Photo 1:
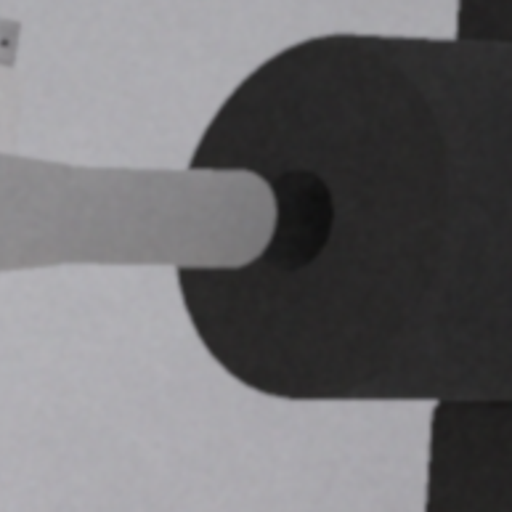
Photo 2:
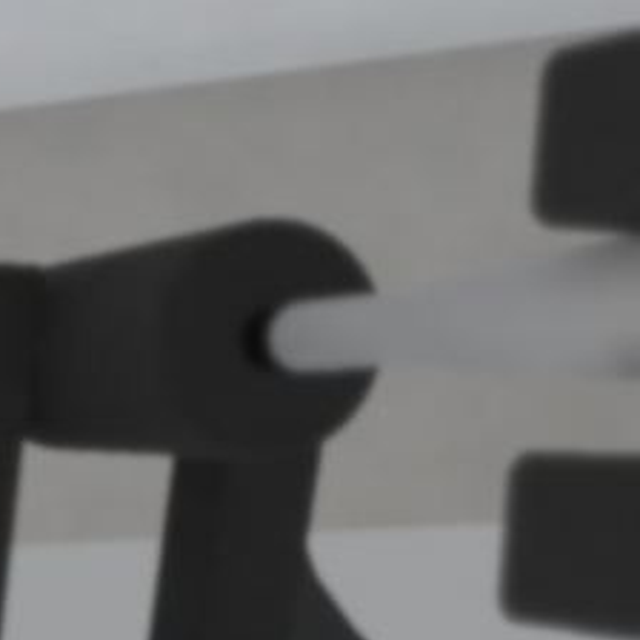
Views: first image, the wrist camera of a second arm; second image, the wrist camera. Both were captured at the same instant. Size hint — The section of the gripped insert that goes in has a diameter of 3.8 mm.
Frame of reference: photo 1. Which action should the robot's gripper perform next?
It's lined up and straight, so guide it straight in.

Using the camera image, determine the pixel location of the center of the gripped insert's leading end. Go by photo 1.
(240, 219)

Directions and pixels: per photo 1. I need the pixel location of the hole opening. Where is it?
(292, 220)

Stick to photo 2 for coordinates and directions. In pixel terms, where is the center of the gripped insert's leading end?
(300, 336)

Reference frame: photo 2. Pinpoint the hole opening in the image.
(272, 339)

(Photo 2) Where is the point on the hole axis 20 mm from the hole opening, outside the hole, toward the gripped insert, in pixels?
(582, 312)

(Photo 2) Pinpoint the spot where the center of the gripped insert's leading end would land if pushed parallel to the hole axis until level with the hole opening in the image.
(272, 339)

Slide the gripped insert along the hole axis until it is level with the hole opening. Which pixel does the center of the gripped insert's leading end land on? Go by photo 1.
(292, 221)
